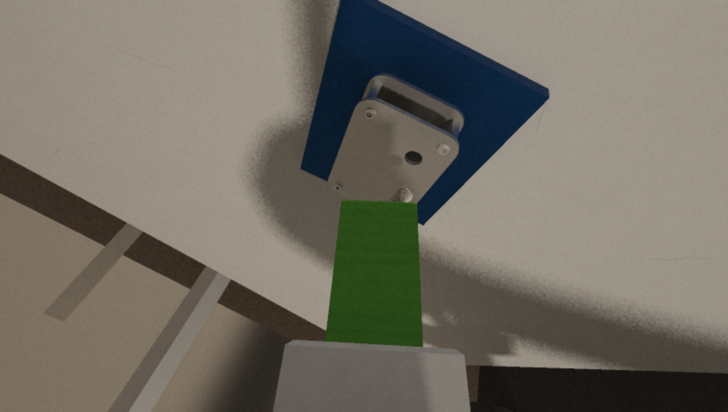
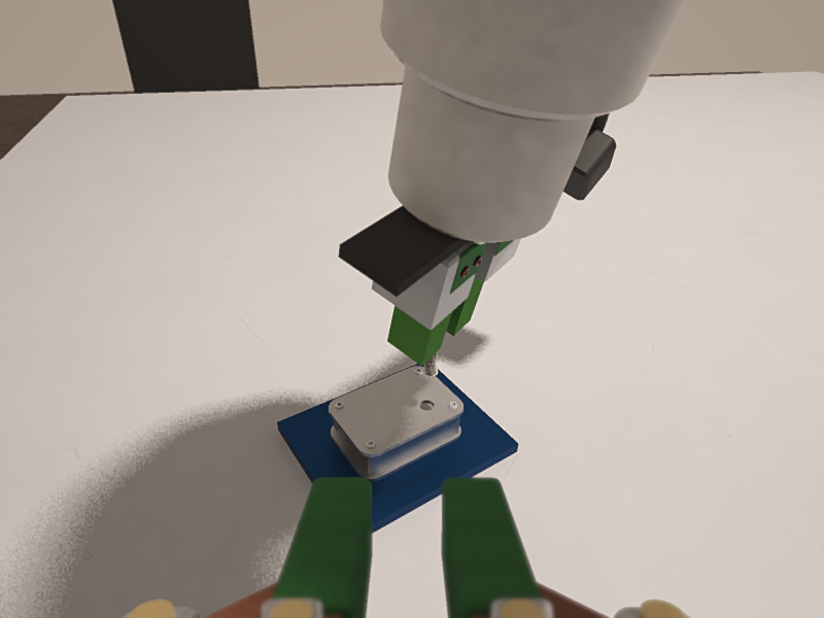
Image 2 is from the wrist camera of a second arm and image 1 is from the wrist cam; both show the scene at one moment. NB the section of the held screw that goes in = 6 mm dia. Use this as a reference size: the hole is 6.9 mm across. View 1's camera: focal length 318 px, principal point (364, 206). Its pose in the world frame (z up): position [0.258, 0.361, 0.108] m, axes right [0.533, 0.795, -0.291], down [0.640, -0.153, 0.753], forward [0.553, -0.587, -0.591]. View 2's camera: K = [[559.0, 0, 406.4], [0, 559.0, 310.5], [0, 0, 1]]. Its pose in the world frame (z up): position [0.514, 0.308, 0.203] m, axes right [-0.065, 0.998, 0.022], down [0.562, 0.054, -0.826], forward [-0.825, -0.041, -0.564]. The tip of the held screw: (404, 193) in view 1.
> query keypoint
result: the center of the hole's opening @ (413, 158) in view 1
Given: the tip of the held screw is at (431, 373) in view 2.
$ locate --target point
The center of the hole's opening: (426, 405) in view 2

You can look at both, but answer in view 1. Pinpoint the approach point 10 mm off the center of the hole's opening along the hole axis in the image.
(407, 176)

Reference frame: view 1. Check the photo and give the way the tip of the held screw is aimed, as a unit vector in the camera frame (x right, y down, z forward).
[0.53, -0.61, 0.59]

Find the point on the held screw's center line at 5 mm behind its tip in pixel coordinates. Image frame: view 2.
(430, 363)

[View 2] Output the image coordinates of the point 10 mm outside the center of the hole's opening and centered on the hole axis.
(427, 389)

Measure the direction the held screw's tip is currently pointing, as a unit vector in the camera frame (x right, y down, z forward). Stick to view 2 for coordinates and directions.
[0.13, 0.93, 0.35]

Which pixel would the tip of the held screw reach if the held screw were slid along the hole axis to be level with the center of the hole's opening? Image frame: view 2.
(429, 404)

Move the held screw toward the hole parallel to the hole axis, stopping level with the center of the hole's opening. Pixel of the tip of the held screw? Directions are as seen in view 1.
(416, 156)

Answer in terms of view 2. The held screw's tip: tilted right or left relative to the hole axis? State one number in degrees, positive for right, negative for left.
10

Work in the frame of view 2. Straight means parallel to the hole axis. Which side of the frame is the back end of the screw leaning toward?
Left

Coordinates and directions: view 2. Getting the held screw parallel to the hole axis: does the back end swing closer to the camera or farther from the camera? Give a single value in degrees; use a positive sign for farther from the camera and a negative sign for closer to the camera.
-13

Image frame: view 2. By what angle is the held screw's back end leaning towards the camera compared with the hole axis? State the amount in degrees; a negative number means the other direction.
-13

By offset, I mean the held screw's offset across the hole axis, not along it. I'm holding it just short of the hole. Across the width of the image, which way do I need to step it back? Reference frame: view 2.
To the left.

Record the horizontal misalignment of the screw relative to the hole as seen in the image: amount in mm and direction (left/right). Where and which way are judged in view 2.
1.4 mm right
